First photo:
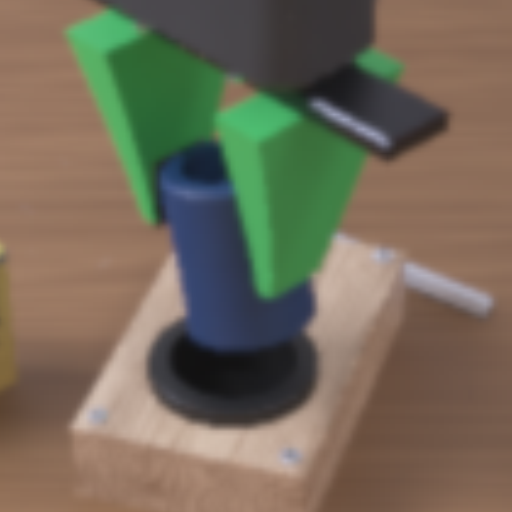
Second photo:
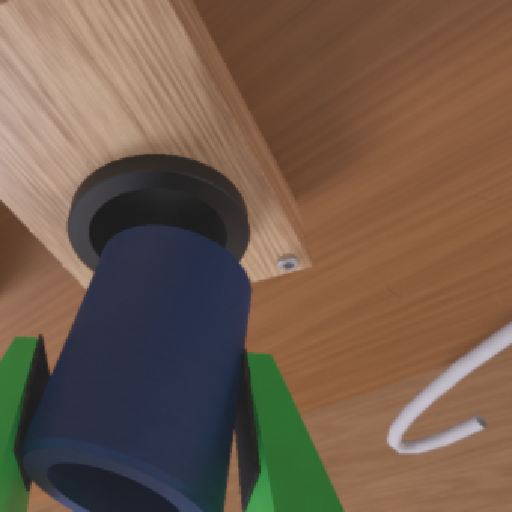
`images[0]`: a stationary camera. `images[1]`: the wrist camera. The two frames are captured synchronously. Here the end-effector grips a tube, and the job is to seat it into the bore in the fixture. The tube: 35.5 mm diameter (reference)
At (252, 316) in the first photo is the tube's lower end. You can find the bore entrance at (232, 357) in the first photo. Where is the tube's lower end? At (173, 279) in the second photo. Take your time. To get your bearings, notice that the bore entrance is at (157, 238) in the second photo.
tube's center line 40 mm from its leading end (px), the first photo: (229, 184)
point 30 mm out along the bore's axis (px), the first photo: (232, 269)
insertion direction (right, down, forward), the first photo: [0.07, 0.77, 0.63]
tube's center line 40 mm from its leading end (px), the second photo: (124, 461)
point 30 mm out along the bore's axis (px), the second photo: (153, 345)
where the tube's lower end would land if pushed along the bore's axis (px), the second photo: (174, 230)
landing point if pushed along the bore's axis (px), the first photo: (252, 359)
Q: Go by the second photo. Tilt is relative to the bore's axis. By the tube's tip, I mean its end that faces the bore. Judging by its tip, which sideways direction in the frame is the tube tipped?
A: Right
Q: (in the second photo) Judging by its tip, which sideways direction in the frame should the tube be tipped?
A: Left
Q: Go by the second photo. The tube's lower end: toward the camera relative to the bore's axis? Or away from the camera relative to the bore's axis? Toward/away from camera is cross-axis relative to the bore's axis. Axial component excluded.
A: toward
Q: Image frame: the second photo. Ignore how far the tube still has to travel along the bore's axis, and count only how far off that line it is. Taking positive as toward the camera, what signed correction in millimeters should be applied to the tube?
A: -3 mm
